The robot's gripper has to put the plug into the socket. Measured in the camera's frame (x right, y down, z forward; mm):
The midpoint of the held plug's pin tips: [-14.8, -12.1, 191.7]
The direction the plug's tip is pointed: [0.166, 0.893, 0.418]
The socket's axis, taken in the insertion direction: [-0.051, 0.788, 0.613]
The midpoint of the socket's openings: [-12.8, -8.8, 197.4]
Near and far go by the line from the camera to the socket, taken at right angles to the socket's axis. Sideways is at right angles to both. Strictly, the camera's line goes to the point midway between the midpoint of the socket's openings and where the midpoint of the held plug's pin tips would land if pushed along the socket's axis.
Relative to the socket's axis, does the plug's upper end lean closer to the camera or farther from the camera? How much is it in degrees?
farther, 14°
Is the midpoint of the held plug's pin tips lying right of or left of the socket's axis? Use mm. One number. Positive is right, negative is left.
-2.5
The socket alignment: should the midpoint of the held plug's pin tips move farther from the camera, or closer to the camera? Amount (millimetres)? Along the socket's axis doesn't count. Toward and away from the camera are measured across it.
farther, 2.4 mm
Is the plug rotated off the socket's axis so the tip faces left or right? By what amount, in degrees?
right, 12°
